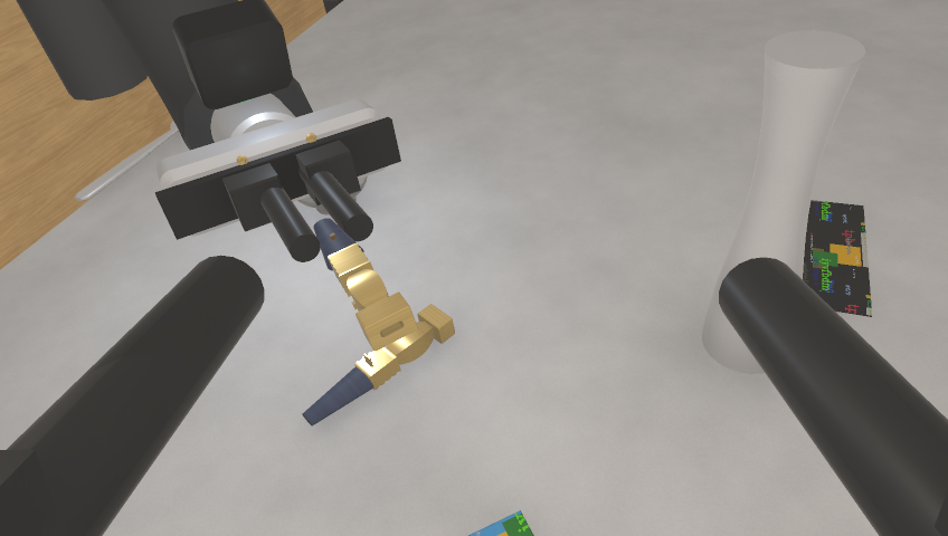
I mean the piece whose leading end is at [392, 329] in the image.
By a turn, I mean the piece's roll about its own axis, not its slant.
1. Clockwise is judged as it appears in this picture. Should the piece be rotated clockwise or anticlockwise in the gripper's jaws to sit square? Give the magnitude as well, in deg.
clockwise, 5 degrees
